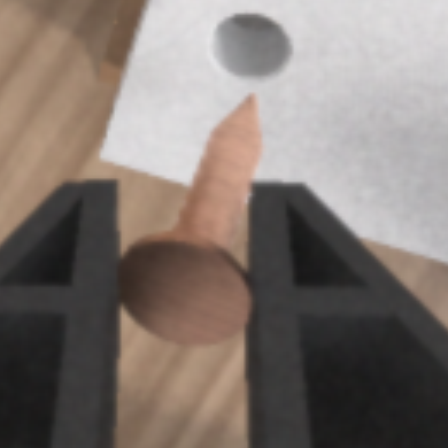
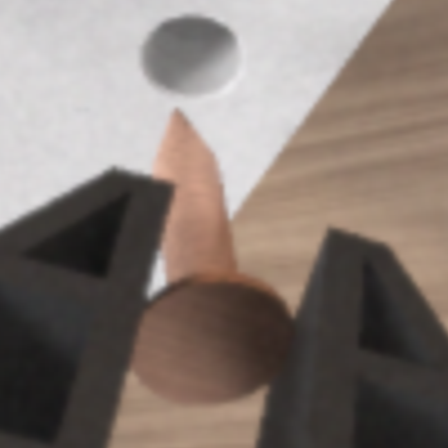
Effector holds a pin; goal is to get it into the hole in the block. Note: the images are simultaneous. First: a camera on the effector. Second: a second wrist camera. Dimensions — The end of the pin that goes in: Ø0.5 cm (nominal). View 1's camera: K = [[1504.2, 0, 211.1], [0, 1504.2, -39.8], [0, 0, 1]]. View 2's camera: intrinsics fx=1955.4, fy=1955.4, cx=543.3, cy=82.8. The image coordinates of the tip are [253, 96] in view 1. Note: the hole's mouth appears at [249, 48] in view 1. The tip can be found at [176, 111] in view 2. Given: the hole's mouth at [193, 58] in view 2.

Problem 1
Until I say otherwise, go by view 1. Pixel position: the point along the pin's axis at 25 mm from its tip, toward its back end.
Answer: [186, 280]

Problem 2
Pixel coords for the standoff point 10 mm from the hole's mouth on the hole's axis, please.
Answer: [239, 109]

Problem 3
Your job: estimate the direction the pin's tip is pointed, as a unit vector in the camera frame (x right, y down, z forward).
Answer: [0.23, -0.50, 0.83]

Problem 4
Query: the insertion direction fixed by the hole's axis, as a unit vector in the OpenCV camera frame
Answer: [0.11, -0.51, 0.85]

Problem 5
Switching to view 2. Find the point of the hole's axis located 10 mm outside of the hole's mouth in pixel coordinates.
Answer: [189, 129]

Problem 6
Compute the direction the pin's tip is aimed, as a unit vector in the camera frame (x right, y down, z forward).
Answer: [-0.24, -0.56, 0.79]

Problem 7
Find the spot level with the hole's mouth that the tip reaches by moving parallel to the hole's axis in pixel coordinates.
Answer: [180, 56]

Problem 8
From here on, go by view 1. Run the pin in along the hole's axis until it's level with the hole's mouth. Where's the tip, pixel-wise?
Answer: [259, 48]

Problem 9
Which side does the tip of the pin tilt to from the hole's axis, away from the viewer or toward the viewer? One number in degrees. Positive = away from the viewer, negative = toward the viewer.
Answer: -1

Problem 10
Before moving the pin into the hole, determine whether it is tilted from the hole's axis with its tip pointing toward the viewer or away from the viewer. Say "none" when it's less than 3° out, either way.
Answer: none

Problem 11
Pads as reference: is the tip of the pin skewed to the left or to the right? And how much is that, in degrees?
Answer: right, 14°

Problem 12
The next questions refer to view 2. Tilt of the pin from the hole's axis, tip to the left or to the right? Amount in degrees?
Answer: left, 7°

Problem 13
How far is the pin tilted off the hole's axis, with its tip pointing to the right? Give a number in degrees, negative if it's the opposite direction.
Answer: -7
